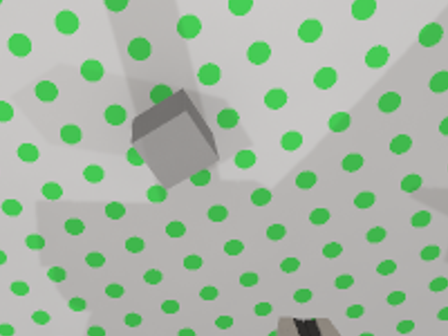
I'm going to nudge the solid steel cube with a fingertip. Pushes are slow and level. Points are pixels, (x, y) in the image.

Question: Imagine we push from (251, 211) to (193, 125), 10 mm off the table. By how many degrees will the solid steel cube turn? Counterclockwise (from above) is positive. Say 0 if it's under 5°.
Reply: 39
